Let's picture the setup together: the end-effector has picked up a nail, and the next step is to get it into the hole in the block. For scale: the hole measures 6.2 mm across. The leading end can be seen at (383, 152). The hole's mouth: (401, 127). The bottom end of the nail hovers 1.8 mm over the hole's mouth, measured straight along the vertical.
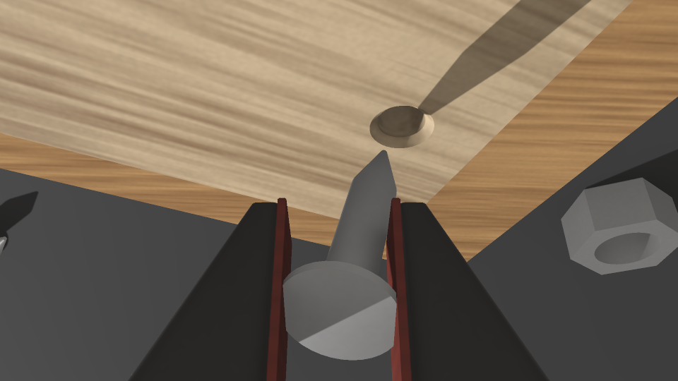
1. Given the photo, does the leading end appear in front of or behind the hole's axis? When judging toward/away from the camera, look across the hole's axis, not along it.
behind
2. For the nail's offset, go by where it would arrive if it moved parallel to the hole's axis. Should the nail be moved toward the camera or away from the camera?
toward the camera
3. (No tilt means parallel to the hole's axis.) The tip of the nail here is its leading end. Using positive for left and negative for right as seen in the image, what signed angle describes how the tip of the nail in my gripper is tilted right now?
-9.7°
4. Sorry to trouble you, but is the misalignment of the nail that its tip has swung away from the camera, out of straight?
Yes
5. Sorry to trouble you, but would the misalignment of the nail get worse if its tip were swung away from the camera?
Yes
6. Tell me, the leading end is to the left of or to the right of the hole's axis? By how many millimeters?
3 mm left
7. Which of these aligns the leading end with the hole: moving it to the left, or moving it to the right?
right
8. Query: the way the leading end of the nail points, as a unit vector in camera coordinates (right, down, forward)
[0.20, -0.58, 0.79]
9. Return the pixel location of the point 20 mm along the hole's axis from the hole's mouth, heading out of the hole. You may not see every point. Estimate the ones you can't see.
(412, 264)
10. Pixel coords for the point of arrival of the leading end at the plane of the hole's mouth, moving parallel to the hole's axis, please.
(383, 142)
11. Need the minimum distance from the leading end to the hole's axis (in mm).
4
